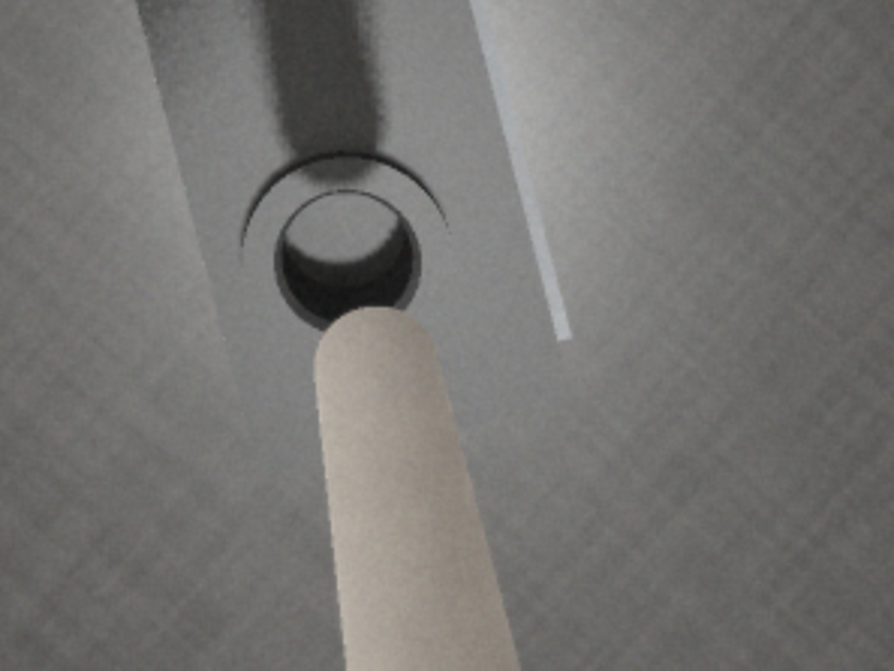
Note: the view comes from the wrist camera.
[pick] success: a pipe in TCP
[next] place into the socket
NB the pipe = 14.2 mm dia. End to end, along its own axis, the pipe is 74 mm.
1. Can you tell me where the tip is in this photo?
[376, 367]
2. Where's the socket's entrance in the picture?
[347, 263]
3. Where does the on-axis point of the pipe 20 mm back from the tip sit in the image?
[401, 503]
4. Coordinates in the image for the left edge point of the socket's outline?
[281, 270]
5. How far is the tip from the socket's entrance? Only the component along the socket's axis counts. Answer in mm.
29 mm
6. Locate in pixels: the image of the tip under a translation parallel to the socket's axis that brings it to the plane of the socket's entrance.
[357, 231]
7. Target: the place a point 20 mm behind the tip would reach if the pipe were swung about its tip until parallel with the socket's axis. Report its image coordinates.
[394, 497]
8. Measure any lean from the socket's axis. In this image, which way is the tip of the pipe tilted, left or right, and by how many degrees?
Left, 2 degrees
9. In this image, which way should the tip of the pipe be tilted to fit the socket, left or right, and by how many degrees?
Right, 2 degrees
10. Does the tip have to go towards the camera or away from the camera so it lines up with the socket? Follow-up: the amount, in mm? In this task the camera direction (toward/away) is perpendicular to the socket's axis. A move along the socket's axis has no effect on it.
4 mm away
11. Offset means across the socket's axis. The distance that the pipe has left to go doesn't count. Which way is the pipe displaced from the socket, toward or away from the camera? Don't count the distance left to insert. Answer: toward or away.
toward
